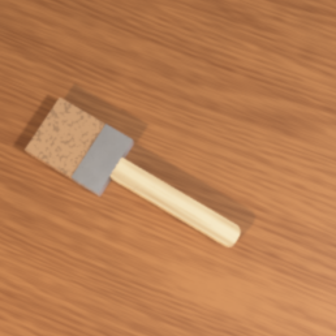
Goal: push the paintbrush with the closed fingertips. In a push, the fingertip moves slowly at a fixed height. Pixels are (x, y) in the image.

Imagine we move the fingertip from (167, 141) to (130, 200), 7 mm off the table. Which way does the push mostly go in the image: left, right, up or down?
down

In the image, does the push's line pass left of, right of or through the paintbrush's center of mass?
Right of it

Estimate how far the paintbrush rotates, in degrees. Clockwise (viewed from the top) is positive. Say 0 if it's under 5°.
24
